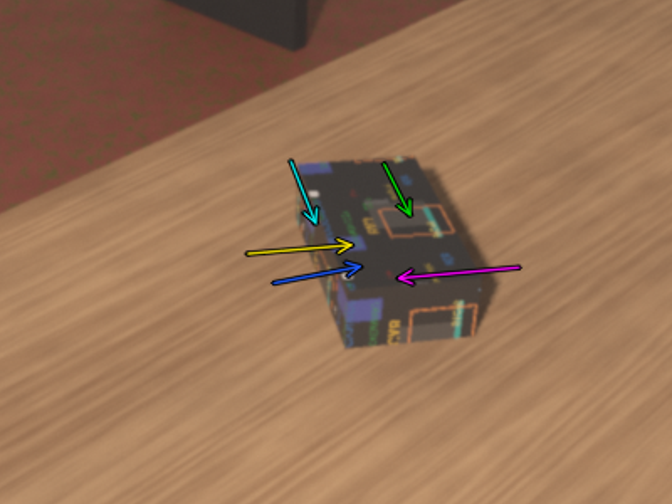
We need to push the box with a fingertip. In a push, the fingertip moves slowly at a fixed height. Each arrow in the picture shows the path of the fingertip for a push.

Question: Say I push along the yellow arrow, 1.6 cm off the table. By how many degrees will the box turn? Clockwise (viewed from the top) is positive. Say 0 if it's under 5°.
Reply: 0

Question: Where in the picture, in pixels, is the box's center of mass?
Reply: (381, 246)

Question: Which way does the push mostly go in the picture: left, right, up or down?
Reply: right

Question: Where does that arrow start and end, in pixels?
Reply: From (247, 253) to (351, 245)
